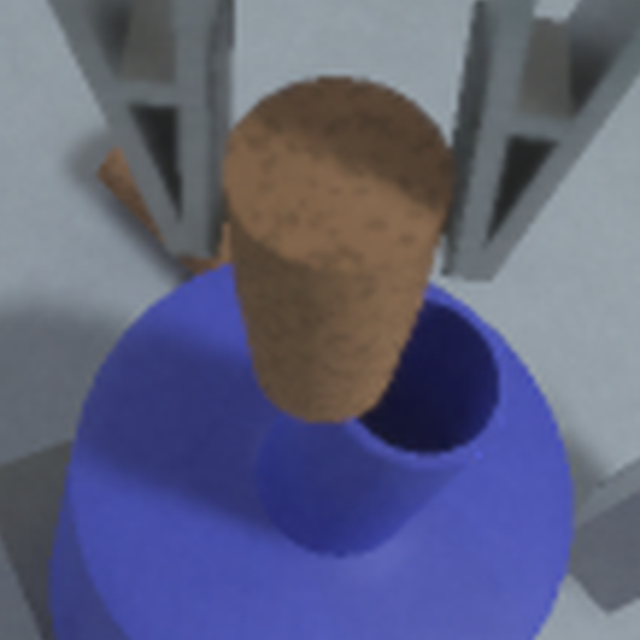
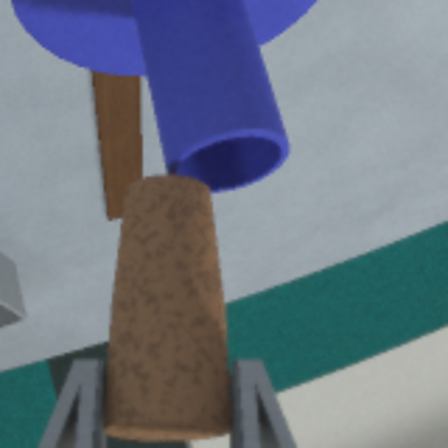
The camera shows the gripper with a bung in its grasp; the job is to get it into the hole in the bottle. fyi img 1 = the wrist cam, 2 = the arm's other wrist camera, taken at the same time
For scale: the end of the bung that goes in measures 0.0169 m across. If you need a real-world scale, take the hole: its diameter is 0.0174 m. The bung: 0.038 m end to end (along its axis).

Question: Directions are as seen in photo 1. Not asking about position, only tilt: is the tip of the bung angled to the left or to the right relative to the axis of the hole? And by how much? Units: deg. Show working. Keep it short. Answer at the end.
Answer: Tip at (322, 360)
30 mm back along its center line: (334, 217)
If it were straight, that would be at (400, 235)
The difference has a component of 63.8 px to the left
At about 12.01 px/mm, that's 63.8 / 12.01 = 5.3 mm
Its back end leans asin(5.3 / 30) = 10° that way, so its tip points to the right
Answer: Right, 10 degrees

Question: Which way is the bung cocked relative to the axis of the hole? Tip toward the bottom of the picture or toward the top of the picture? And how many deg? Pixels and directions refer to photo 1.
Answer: Down, 3 degrees

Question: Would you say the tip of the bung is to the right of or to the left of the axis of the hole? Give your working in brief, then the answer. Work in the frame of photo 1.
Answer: Tip at (322, 360), hole at (419, 374)
Gap along the axis ≈ 2.9 mm
Pushed straight in, it lands at (316, 370)
Its miss has a component of 103.0 px to the left
Scale that way ≈ 9.6 px/mm
Offset = 103.0 / 9.6 = 10.7 mm
Answer: Left
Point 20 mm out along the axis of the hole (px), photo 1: (478, 302)
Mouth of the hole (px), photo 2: (229, 164)
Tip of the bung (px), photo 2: (168, 195)
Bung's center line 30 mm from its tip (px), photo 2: (168, 379)
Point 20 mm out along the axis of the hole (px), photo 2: (258, 279)
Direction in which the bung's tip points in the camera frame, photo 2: [0.00, -0.81, 0.59]
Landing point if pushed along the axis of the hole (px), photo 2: (164, 179)
